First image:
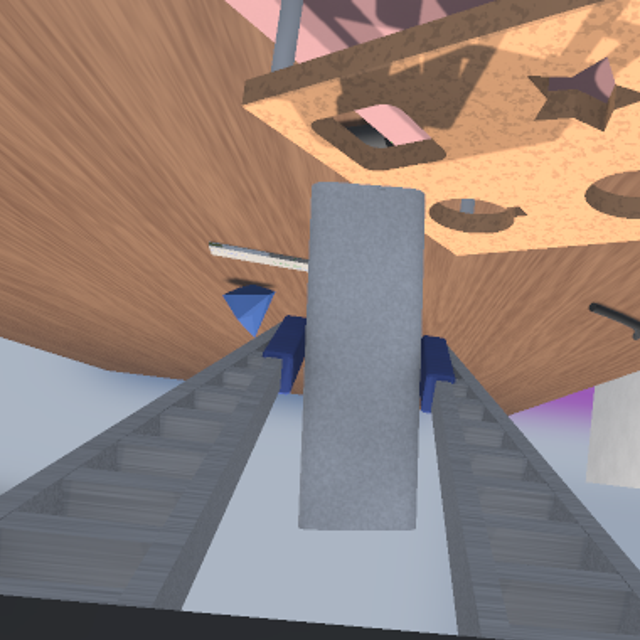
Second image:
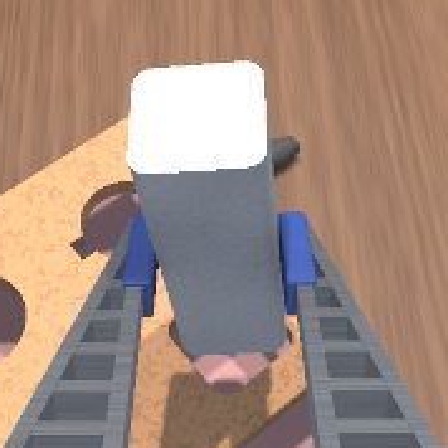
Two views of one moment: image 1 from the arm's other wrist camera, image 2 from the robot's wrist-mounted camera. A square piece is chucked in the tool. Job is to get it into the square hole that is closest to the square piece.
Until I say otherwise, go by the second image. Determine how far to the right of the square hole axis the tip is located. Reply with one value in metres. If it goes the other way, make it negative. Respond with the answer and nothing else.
0.001
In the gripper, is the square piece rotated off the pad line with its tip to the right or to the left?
Right
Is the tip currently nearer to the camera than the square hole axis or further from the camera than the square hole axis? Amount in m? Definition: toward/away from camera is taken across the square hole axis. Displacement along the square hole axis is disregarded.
0.001 m nearer
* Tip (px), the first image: (368, 206)
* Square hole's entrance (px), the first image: (380, 141)
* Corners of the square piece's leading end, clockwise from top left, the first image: (310, 180), (427, 189), (416, 227), (317, 220)
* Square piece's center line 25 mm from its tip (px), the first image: (364, 307)
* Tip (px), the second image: (233, 306)
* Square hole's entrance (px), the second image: (230, 334)
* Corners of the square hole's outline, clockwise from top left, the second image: (161, 328), (236, 273), (300, 340), (224, 401)
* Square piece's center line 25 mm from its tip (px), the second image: (223, 255)
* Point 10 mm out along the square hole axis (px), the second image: (230, 317)
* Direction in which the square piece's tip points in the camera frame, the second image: [0.11, 0.60, 0.79]
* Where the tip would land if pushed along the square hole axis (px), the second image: (233, 336)
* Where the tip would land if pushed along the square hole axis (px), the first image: (377, 139)
